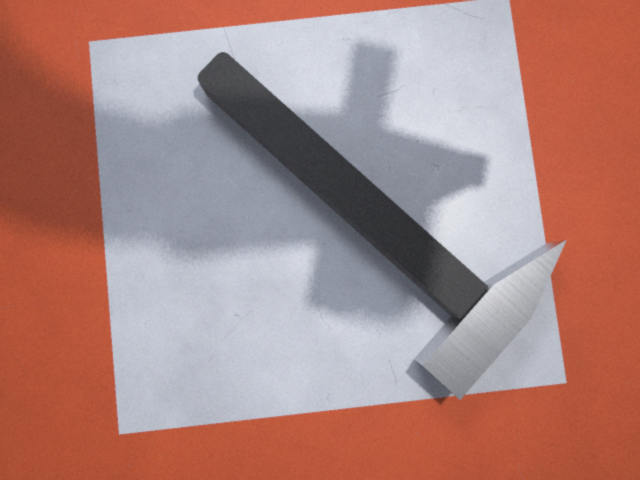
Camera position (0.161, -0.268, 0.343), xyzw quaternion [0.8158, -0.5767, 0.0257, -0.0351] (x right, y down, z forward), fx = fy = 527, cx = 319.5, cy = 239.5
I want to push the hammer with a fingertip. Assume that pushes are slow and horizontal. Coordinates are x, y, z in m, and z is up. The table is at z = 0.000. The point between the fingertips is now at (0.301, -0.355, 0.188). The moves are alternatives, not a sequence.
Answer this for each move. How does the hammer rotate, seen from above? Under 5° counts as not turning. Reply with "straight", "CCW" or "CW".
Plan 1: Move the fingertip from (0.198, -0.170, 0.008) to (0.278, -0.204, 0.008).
CW
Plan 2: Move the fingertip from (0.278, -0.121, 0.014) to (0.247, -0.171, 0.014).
straight
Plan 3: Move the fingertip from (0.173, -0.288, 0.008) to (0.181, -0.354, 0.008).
CW
